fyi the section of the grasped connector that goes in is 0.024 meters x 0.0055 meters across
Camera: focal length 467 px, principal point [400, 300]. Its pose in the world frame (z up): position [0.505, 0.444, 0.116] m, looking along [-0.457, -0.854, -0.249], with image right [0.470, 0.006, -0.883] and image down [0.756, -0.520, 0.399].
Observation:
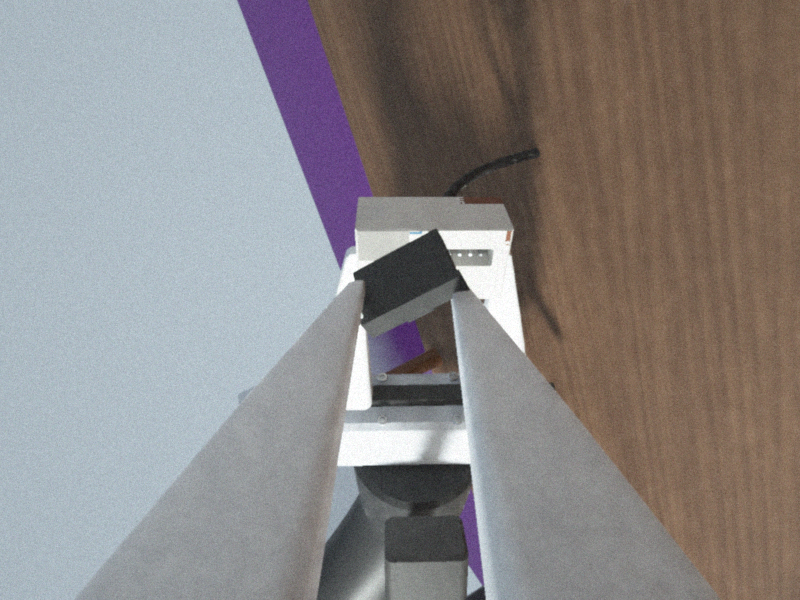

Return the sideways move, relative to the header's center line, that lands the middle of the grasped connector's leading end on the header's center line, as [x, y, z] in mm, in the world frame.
[9.2, -7.7, -12.0]
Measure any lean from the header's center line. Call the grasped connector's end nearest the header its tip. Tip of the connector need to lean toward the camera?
No
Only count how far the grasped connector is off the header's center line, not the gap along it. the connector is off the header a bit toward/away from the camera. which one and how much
toward, 10 mm
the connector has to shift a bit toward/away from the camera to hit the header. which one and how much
away, 10 mm
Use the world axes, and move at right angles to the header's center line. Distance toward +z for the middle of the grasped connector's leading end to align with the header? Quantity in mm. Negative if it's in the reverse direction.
-12
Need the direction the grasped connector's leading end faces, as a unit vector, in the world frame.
[-0.95, -0.17, -0.24]
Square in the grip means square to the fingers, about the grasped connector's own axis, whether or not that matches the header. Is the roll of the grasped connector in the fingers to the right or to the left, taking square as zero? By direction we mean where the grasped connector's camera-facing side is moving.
Left
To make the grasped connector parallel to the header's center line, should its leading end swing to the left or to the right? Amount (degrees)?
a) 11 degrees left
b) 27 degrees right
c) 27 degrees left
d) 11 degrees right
d
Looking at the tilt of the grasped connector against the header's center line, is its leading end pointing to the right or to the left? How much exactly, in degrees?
Left, 11 degrees
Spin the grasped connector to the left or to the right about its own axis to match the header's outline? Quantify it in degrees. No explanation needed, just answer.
Right, 28 degrees
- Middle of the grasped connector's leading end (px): [397, 256]
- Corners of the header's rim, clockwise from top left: [406, 249], [494, 249], [491, 266], [406, 266]
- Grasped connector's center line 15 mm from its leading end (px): [412, 299]
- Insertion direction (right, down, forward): [-0.02, -0.62, 0.78]
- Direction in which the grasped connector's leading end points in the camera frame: [-0.23, -0.73, 0.64]
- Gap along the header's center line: 11 mm
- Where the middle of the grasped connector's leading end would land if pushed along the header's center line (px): [396, 233]
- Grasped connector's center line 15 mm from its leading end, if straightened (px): [398, 292]
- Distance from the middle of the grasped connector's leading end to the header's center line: 17 mm
